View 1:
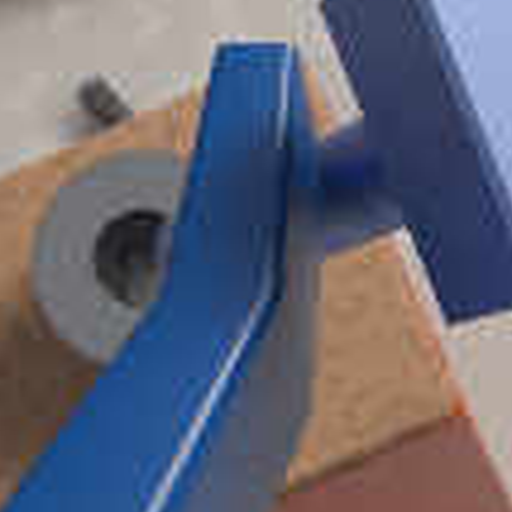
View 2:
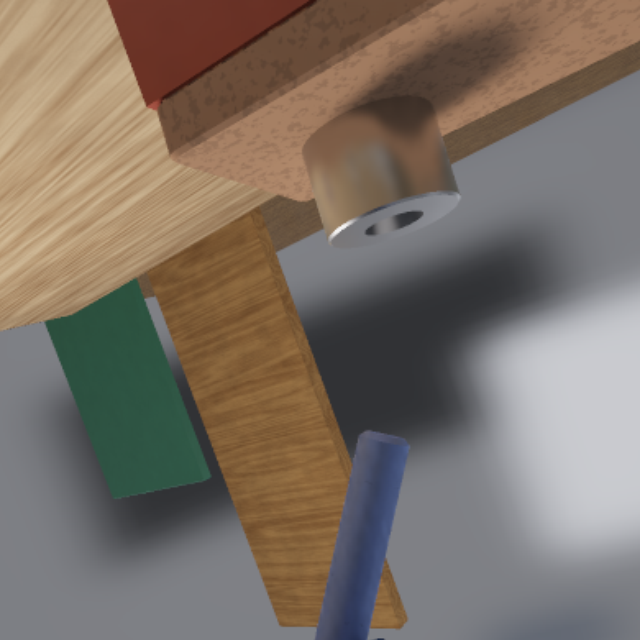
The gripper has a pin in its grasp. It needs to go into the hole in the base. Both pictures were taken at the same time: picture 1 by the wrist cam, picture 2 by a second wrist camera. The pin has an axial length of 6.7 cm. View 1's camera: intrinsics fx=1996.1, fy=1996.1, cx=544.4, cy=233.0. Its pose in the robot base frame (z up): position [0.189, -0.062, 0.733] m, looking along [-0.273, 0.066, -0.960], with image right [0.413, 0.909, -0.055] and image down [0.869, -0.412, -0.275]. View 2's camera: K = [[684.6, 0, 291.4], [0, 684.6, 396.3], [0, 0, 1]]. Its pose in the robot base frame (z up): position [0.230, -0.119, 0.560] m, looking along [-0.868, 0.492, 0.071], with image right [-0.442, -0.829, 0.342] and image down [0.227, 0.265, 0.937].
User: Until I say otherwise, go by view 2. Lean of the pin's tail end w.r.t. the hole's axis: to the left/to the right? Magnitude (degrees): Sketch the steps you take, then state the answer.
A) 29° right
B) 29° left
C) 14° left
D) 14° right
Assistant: Tip at (385, 434)
30 mm back along its center line: (343, 625)
If it were straight, that would be at (442, 625)
The difference has a component of 94.0 px to the left
At about 6.53 px/mm, that's 94.0 / 6.53 = 14.4 mm
Its tail end leans asin(14.4 / 30) = 29° that way, so its tip points to the right
=> B

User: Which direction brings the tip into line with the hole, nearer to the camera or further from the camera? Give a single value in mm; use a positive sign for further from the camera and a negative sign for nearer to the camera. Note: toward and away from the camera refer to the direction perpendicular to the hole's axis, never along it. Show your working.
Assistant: View 2: tip at (385, 434), hole at (394, 223)
View 1: tip at (197, 254), hole at (141, 258)
Let g be the gap along the axis, d the offset away from view 2's camera, and s the offset to the right in view 2
s ≈ -10.7 mm
In view 2 it looks 29.6 mm out along the axis: 0.97 g + 0.23 d + 0.01 s = 29.6
In view 1 it looks -2.9 mm across the axis (down is positive): -0.76 d + 0.65 s = -2.9
Solving: g = 31.9 mm, d = -5.3 mm
=> 5.3

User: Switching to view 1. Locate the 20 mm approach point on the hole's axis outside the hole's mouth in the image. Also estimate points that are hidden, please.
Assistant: (96, 224)

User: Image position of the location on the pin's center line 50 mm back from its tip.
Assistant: (472, 133)

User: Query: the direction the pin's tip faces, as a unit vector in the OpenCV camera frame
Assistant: [-0.48, 0.15, 0.86]

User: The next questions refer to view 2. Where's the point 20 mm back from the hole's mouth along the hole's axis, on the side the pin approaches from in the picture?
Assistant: (430, 342)

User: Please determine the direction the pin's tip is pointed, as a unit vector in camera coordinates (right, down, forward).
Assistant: [0.21, -0.98, -0.02]

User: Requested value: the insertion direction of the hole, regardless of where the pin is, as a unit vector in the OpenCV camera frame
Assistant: [-0.28, -0.96, 0.04]

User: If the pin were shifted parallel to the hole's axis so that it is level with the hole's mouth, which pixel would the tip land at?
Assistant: (326, 237)

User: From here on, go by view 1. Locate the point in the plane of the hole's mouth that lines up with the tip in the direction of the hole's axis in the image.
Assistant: (253, 302)

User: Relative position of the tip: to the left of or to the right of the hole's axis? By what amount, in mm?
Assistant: Right, 11.1 mm
